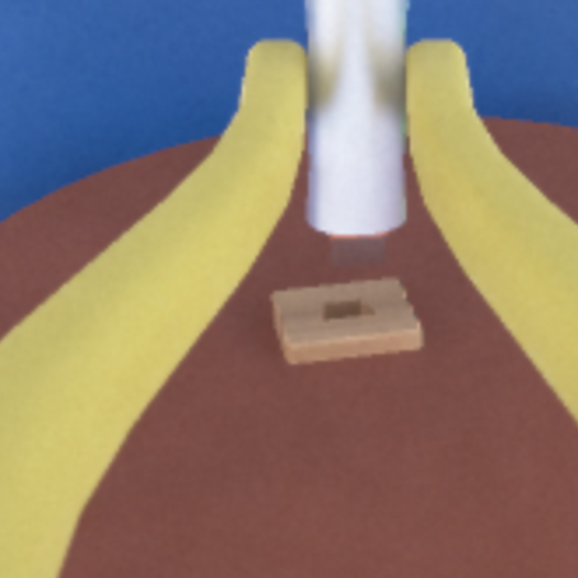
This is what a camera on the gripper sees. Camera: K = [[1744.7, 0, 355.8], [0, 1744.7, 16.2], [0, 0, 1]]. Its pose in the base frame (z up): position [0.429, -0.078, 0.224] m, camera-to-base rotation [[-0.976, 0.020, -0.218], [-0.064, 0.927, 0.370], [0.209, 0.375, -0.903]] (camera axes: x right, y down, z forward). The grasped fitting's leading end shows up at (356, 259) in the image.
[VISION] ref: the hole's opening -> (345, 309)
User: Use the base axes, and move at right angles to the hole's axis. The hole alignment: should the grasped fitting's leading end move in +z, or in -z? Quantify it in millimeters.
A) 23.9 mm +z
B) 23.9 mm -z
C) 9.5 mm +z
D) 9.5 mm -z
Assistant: D

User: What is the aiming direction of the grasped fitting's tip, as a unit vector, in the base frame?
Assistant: [-0.05, 1.00, 0.07]

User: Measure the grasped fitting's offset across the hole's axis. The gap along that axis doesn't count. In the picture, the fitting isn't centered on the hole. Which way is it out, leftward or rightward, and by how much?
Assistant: Rightward, 1.2 mm

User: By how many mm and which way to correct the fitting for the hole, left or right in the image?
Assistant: 1.2 mm left

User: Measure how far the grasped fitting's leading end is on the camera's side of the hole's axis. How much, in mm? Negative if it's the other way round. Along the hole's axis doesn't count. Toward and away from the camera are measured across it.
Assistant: +9.4

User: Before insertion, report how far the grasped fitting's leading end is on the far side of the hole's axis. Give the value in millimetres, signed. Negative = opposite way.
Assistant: -9.4

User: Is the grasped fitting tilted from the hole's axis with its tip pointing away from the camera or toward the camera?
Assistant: Toward

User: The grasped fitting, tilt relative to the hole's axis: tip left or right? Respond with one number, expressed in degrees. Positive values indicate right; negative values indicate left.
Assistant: 0

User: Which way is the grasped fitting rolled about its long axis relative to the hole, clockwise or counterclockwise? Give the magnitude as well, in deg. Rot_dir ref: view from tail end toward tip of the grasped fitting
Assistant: Unclear from this view: somewhere between 22° clockwise and 8° counterclockwise. I'd look again from closer, or from another side.
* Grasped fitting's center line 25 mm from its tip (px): (356, 34)
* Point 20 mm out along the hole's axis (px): (344, 150)
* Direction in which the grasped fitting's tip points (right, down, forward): [0.00, 0.95, 0.32]
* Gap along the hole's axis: 11.9 mm
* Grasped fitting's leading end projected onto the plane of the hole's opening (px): (356, 356)
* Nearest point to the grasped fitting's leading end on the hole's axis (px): (344, 216)
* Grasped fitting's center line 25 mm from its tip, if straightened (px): (356, 40)
